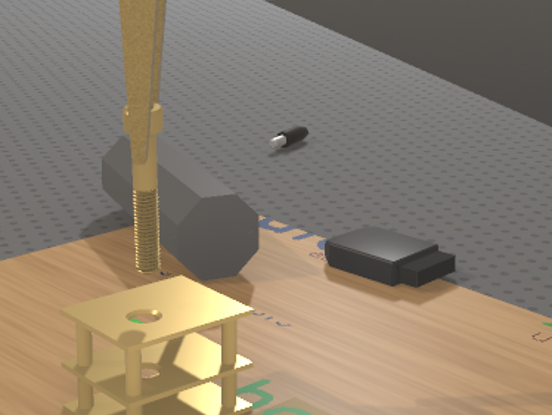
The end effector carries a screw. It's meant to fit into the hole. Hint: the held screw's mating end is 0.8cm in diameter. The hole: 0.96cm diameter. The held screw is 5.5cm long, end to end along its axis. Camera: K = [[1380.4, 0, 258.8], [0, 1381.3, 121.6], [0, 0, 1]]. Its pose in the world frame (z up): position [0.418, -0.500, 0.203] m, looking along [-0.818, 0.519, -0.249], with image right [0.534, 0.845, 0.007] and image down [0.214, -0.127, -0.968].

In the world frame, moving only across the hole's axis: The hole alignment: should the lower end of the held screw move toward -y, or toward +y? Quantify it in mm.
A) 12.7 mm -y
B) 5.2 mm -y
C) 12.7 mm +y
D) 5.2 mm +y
B
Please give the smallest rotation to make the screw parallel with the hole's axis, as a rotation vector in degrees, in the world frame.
[-3, -4, 0]
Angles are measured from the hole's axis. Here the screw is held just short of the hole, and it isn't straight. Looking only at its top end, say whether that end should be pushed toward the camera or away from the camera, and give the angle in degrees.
Away from the camera, 5.4°
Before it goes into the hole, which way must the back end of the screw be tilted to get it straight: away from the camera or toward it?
The back end must be tilted 5.4° away from the camera.
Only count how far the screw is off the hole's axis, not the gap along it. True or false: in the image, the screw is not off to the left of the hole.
True
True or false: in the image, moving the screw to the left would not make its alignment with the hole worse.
True
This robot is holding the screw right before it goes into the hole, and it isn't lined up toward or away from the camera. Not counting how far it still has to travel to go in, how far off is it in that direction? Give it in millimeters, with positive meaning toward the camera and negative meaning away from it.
-8.5 mm
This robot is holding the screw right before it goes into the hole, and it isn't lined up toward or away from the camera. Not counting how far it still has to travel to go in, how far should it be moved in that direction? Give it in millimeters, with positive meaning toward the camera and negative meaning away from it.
+8.5 mm
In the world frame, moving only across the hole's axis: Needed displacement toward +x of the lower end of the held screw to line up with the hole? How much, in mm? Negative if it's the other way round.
6.9
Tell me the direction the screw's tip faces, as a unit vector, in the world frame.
[-0.08, 0.06, -1.00]
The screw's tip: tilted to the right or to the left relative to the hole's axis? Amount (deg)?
1.0 degrees right
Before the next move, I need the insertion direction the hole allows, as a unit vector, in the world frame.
[0.00, 0.00, -1.00]
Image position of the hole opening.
(144, 316)
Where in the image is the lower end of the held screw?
(148, 268)
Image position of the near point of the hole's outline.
(144, 322)
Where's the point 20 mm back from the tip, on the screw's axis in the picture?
(146, 211)
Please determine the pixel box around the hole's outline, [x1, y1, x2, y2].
[129, 310, 159, 322]
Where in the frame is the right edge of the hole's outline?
(159, 315)
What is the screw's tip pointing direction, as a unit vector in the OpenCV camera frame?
[0.00, 0.94, 0.34]
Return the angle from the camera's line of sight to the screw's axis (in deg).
64.1
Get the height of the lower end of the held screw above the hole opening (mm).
12.7
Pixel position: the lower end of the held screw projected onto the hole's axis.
(143, 278)
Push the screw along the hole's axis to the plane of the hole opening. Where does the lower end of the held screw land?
(148, 305)
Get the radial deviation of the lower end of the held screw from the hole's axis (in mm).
8.6
